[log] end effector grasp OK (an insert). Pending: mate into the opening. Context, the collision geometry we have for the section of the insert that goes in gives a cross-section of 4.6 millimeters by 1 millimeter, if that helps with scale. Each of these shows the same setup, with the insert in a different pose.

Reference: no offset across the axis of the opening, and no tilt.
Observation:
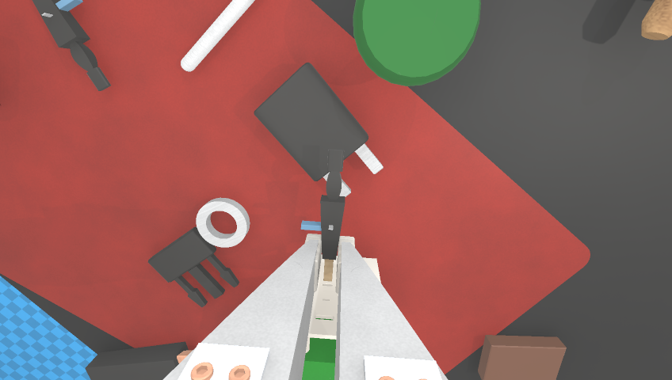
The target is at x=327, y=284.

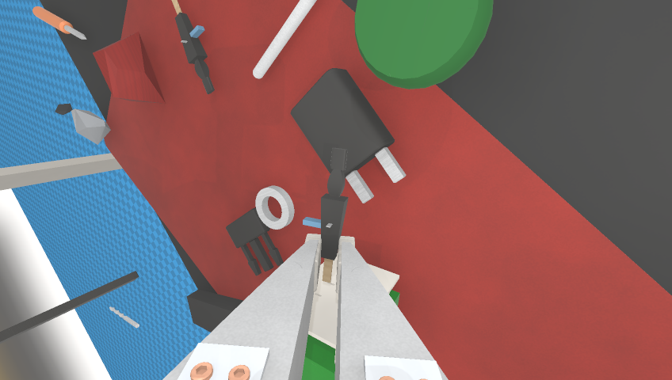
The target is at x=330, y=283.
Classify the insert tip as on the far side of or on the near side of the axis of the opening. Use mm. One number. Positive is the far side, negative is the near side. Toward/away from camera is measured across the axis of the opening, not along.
-4.2
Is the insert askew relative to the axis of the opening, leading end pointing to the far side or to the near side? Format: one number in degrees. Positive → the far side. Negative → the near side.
-3
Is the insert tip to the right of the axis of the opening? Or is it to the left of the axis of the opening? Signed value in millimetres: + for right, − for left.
-2.2
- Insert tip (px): x=326, y=281
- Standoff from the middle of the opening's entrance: 4.0 mm

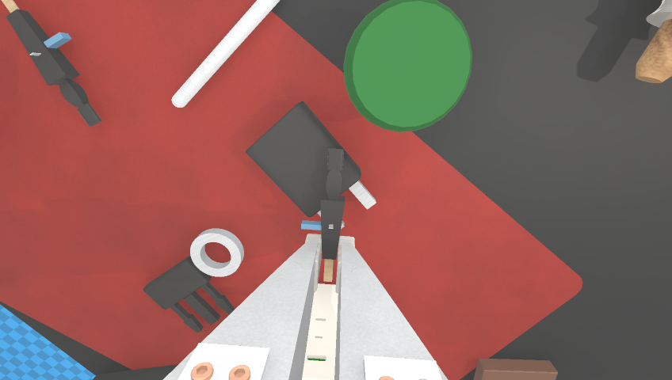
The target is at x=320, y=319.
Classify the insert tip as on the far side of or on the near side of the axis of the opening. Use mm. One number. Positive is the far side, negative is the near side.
5.0
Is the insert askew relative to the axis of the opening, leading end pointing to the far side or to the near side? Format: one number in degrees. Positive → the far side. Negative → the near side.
-3
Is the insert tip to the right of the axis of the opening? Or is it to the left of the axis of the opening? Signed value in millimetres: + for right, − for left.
2.5
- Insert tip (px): x=327, y=281
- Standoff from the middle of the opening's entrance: 20.9 mm
